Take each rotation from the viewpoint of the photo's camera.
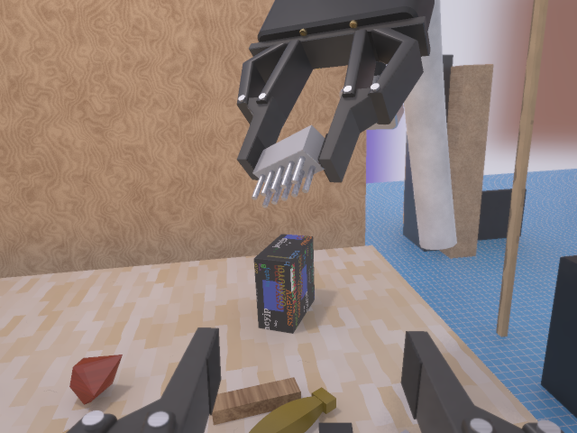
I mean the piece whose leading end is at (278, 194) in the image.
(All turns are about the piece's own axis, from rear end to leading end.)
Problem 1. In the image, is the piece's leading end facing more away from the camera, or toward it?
Toward
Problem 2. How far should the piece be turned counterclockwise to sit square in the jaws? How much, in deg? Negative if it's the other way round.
-24
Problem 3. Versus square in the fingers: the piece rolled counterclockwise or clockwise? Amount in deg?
Counterclockwise, 24 degrees
